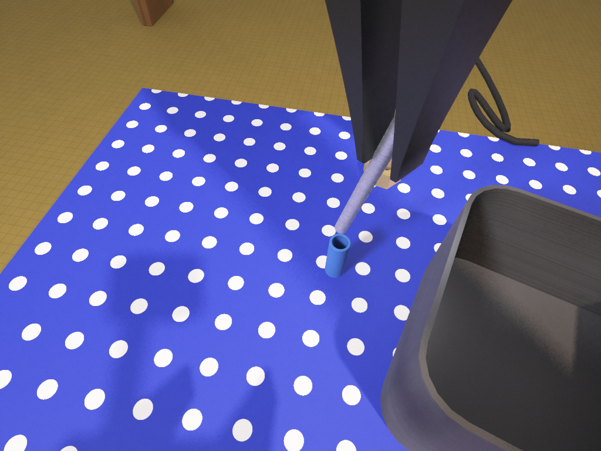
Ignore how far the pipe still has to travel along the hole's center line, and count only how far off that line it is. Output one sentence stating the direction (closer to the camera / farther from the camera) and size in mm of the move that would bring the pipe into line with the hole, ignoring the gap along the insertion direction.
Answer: Move it 1.5 mm farther from the camera.
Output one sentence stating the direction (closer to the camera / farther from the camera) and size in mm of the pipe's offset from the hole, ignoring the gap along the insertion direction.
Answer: The pipe is 1.5 mm closer to the camera.
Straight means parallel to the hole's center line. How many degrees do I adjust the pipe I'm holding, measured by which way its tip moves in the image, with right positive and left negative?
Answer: 10°
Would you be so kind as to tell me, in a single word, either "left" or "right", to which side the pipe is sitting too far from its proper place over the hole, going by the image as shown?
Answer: left
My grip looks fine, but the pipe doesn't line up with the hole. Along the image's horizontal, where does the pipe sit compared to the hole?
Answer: To the left of it.
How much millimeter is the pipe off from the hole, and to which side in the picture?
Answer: 1.2 mm to the left
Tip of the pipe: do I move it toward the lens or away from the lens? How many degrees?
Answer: Toward the lens, 7°
